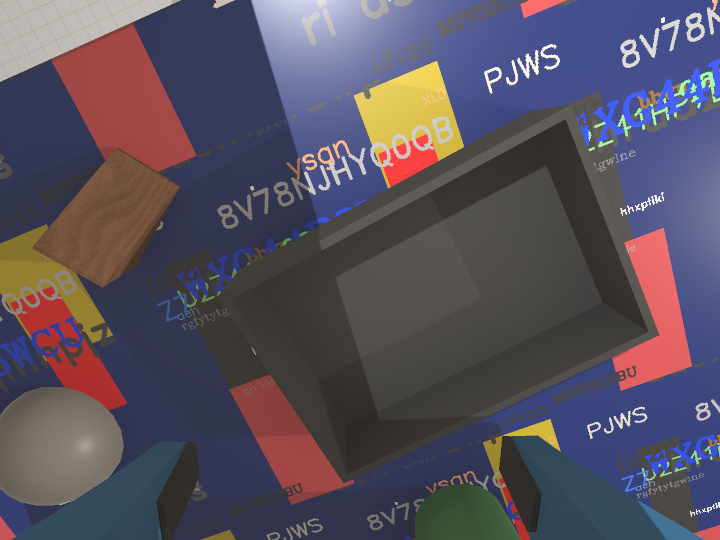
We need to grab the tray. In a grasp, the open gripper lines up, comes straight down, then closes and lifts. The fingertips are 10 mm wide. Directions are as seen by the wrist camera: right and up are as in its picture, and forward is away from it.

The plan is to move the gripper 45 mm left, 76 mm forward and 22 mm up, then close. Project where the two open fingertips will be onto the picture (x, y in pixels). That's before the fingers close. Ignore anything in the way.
[154, 330] and [338, 328]

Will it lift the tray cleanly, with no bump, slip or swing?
No

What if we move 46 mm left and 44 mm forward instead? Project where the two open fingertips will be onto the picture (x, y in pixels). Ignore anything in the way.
[113, 405] and [333, 402]

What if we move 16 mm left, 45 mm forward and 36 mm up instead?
[198, 304] and [416, 302]
